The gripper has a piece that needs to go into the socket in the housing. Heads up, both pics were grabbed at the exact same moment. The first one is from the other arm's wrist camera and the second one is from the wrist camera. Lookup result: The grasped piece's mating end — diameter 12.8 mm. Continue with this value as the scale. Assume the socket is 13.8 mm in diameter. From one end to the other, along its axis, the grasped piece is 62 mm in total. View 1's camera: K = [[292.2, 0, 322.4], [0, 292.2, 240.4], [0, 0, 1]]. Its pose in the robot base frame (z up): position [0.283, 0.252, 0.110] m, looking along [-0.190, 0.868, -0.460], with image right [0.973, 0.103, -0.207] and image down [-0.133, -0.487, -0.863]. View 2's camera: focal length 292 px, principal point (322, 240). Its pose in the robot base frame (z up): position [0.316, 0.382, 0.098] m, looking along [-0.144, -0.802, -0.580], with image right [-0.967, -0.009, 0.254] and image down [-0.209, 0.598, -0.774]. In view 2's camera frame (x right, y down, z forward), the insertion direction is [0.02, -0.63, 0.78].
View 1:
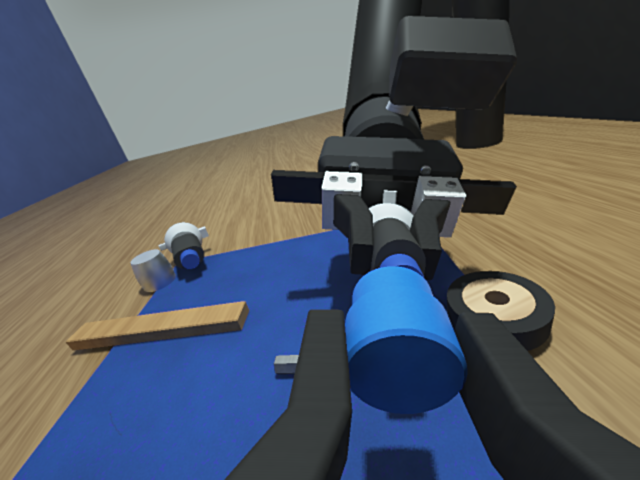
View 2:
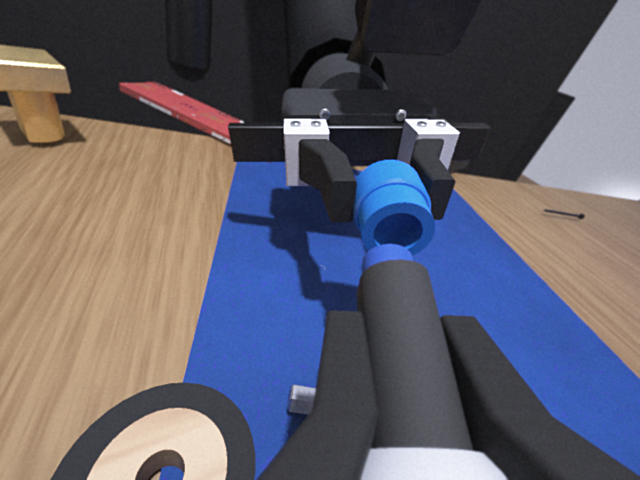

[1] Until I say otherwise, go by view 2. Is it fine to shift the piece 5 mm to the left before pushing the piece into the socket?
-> Not yet. That move goes the wrong way. Swing the piece's rear end 4 degrees to the right and 10 degrees nearer to the camera, pivoting on its tip. Shift the piece 5 mm to the right. Then push it straight in.
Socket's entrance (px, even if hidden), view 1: (391, 299)
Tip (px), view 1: (402, 284)
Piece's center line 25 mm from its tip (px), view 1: (392, 255)
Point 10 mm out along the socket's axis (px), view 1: (388, 278)
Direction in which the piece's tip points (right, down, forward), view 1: [-0.11, 0.28, -0.95]
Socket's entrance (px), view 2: (397, 233)
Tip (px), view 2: (386, 259)
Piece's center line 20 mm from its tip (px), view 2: (397, 332)
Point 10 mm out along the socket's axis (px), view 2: (404, 257)
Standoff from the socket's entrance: 10 mm
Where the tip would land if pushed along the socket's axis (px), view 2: (381, 236)
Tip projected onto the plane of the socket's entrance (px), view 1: (407, 304)

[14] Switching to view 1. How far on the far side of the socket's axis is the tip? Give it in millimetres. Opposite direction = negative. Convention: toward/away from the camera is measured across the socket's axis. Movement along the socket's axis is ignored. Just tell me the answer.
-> 3

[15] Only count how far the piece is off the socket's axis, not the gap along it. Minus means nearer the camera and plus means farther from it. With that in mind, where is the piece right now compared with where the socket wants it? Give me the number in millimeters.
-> +3 mm
